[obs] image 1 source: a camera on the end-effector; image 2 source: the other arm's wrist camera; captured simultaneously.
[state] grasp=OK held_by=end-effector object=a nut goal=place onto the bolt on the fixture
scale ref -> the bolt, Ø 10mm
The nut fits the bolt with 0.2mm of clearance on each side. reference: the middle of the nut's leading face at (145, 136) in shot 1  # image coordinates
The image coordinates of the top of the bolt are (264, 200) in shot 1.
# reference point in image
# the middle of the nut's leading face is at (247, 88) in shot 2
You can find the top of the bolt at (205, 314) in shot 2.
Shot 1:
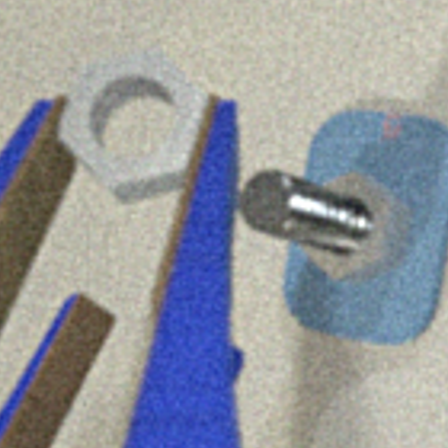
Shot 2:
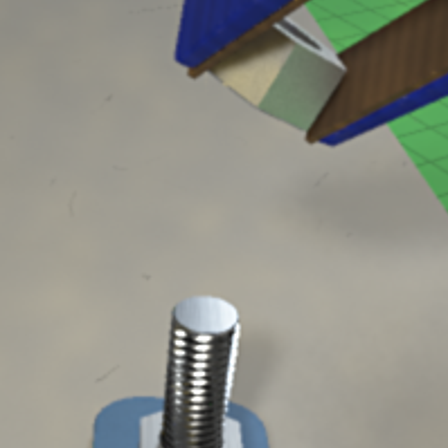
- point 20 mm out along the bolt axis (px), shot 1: (182, 175)
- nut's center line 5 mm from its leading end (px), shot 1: (138, 124)
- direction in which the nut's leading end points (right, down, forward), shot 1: [0.00, 0.28, 0.96]
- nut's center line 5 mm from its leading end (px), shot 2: (270, 51)
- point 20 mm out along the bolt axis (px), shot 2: (220, 185)
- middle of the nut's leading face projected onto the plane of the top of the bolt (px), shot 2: (220, 303)
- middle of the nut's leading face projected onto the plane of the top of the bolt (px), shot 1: (280, 182)
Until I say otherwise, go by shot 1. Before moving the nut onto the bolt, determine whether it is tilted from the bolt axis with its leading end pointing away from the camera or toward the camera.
away
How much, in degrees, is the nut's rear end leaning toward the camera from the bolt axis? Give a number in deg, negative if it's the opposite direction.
26
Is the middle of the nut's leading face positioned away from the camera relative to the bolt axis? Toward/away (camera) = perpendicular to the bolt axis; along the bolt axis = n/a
no
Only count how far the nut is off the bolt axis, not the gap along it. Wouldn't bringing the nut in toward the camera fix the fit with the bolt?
No
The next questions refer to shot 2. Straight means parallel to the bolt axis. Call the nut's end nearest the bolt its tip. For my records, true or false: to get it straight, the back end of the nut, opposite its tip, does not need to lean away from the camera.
True
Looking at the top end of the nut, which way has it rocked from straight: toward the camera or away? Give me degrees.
Away from the camera, 13°
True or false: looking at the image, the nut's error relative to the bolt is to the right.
True
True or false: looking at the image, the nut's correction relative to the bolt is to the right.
False
